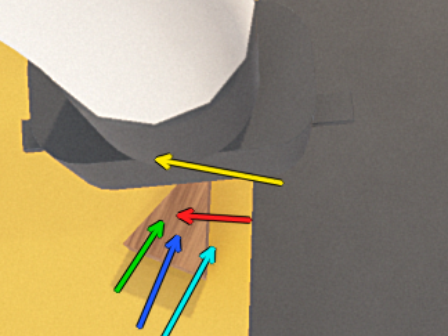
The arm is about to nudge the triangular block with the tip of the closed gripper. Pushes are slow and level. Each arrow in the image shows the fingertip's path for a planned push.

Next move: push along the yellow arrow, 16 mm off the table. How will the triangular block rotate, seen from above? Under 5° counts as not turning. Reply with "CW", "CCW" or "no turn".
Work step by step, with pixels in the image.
The push goes from [281, 182] to [157, 159].
In the image, it goes mostly left.
The center of mass is at [181, 225].
The push's line passes above the center of mass.
Pushing left, above the center of mass, turns it counterclockwise.
Answer: CCW
